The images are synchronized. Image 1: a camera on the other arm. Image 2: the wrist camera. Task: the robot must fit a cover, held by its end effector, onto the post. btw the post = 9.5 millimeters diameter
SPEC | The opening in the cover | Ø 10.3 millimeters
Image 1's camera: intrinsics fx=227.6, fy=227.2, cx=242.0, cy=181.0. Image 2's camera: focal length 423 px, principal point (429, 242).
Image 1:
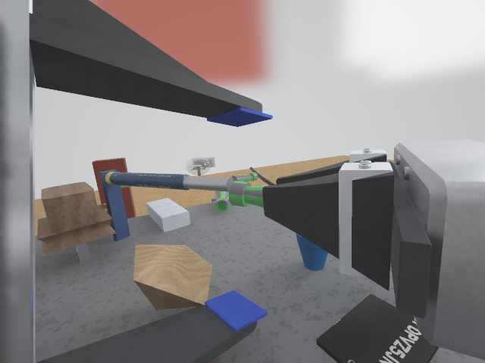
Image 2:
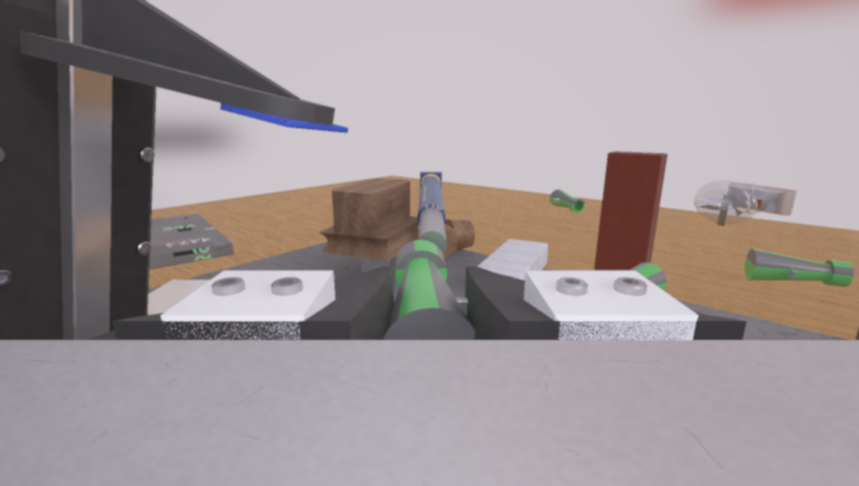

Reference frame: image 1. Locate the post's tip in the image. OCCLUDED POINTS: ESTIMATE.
(230, 184)
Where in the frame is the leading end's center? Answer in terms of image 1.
(234, 193)
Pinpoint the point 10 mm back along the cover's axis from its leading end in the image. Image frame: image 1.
(248, 194)
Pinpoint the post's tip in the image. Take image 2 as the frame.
(432, 244)
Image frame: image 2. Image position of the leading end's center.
(419, 262)
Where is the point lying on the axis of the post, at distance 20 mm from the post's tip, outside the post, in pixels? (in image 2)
(432, 265)
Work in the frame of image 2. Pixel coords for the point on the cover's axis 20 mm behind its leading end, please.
(423, 290)
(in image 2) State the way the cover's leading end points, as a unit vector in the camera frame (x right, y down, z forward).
[-0.07, -0.34, 0.94]
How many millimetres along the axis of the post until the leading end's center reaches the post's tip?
4.6 mm
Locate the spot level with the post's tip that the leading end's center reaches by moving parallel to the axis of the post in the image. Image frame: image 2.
(420, 257)
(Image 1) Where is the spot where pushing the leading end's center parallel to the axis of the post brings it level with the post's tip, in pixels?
(228, 192)
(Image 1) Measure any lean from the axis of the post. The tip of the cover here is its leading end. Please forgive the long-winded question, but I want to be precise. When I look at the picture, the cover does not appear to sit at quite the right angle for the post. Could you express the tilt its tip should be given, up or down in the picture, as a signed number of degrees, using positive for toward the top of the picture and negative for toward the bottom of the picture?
-2°
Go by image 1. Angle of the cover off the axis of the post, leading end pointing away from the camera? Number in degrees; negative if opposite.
-5
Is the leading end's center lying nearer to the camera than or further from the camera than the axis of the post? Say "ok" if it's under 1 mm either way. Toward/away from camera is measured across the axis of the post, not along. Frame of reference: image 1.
Nearer
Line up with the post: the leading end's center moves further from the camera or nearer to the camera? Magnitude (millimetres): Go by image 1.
Further, 2.4 mm
